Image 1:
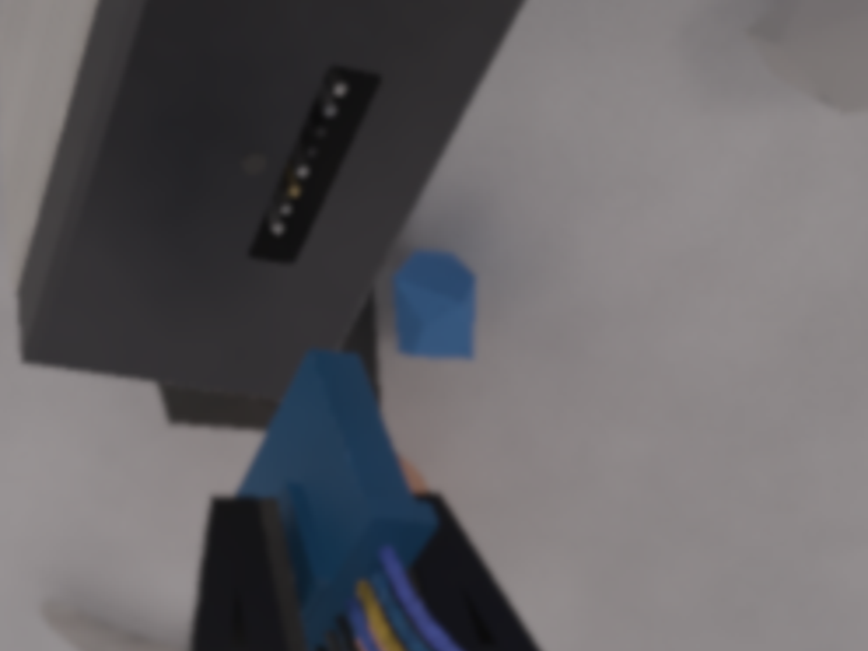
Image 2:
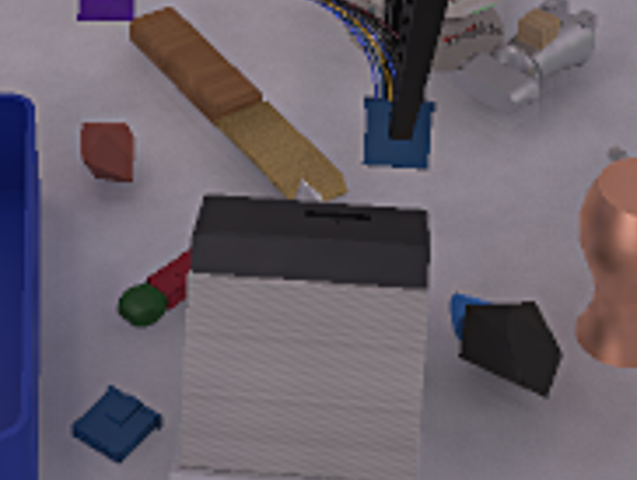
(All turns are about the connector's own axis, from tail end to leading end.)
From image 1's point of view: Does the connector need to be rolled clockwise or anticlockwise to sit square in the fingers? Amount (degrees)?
13° anticlockwise
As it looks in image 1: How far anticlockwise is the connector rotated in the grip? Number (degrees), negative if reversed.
-13
